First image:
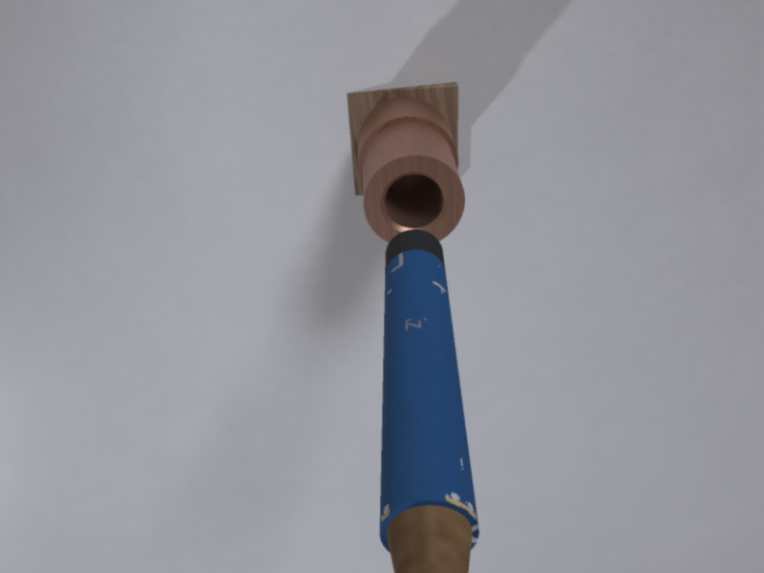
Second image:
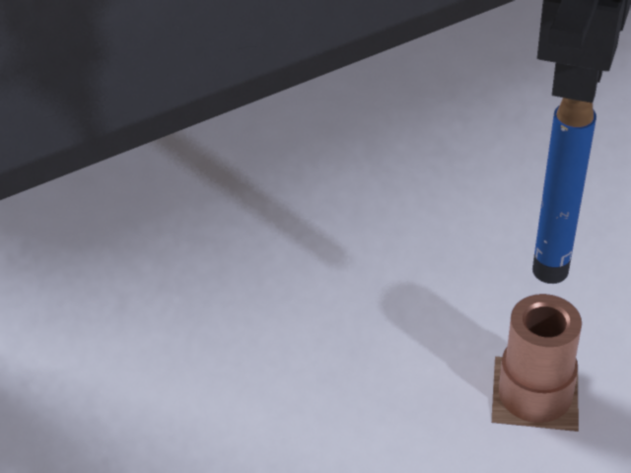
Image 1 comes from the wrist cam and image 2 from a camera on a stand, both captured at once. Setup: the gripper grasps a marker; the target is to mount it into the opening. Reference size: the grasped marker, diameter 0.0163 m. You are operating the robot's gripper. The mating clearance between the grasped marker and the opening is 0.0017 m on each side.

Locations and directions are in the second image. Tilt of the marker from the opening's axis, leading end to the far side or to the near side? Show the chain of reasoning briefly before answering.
Leading end at (550, 271)
50 mm back along its center line: (562, 193)
If it were straight, that would be at (561, 190)
The difference has a component of 3.3 px to the near side
At about 1.6 px/mm, that's 3.3 / 1.6 = 2.1 mm
Its tail end leans asin(2.1 / 50) = 2° that way, so its leading end points to the far side
Final answer: Far side
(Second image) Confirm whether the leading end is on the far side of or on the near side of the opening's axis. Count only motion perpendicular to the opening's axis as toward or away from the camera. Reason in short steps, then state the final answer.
The second image: leading end at (550, 271), opening at (546, 319)
The first image: leading end at (414, 253), opening at (414, 203)
Let g be the gap along the axis, d the offset away from the second image's camera, and s the offset to the right in the second image
s ≈ -1.3 mm
In the second image it looks 21.9 mm out along the axis: 0.66 g + 0.75 d = 21.9
In the first image it looks -2.3 mm across the axis (right is positive): 0.98 d - 0.21 s = -2.3
Solving: g = 36.2 mm, d = -2.6 mm
Final answer: Near side
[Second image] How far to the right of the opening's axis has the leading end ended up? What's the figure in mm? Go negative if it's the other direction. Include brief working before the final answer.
Leading end at (550, 271), opening at (546, 319)
Gap along the axis ≈ 36.2 mm
Pushed straight in, it lands at (542, 323)
Its miss has a component of 2.8 px left
Scale that way ≈ 2.14 px/mm
Offset = 2.8 / 2.14 = 1.3 mm
Final answer: -1.3
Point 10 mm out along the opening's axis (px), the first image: (416, 216)
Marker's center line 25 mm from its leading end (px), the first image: (416, 302)
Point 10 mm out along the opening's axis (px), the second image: (548, 306)
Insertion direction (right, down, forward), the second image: [0.06, 0.71, 0.70]
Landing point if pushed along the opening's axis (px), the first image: (406, 199)
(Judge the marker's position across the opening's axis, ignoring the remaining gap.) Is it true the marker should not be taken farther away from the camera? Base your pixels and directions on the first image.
No
